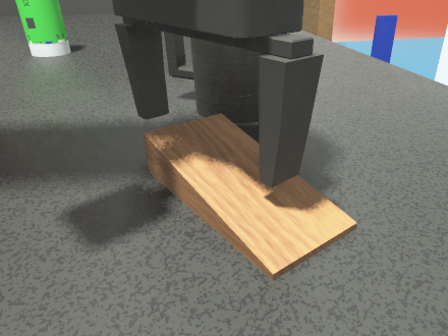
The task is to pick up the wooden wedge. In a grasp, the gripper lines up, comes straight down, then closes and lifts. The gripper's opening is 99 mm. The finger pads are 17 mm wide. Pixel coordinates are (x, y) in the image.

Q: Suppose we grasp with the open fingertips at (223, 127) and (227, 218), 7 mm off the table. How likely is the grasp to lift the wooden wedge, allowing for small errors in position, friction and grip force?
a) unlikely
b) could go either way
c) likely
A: a
